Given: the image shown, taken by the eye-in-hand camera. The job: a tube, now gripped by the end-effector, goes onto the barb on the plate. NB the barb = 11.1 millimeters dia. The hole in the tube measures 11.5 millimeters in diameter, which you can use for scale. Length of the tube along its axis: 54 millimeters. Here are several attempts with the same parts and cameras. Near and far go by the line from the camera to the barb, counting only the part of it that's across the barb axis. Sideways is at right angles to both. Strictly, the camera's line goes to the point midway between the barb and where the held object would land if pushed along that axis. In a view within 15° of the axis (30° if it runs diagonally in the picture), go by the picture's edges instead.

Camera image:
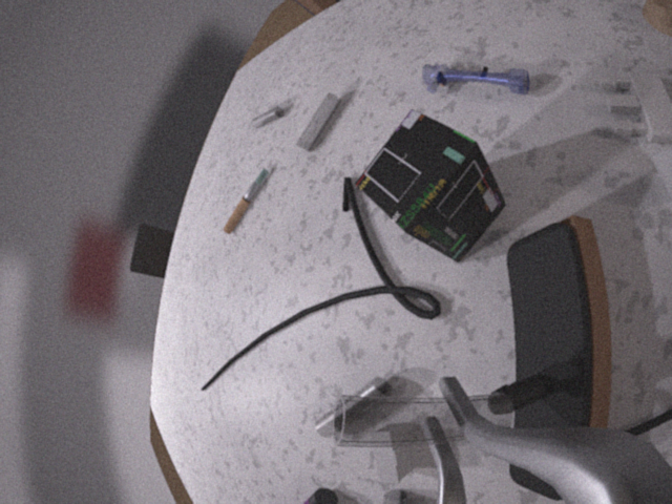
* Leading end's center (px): [499, 413]
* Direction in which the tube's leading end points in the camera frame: [0.98, 0.18, 0.09]
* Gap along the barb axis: 1.8 mm

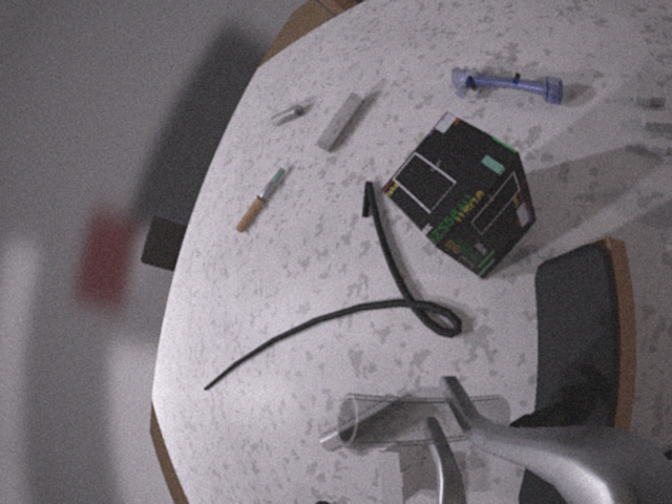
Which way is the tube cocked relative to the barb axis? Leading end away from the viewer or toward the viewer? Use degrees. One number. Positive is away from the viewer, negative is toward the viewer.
10
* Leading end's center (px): [494, 414]
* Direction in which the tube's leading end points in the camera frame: [0.95, 0.26, 0.20]
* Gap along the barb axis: 3.0 mm

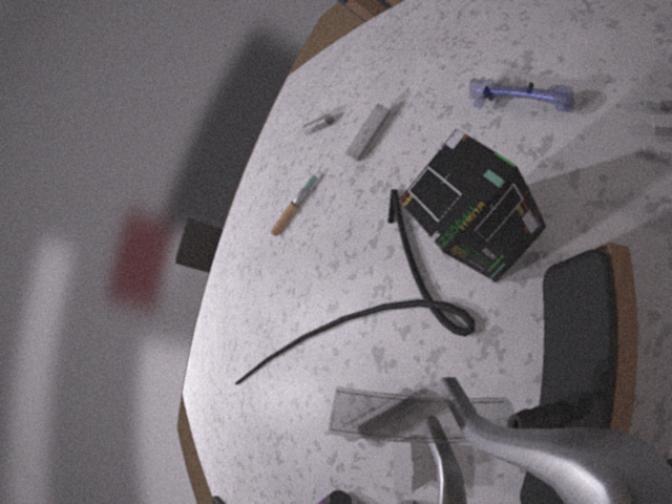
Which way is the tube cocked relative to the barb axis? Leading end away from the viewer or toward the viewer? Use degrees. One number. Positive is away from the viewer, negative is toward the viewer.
-1
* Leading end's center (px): [502, 418]
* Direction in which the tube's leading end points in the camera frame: [0.98, 0.16, -0.08]
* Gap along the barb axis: 9.4 mm
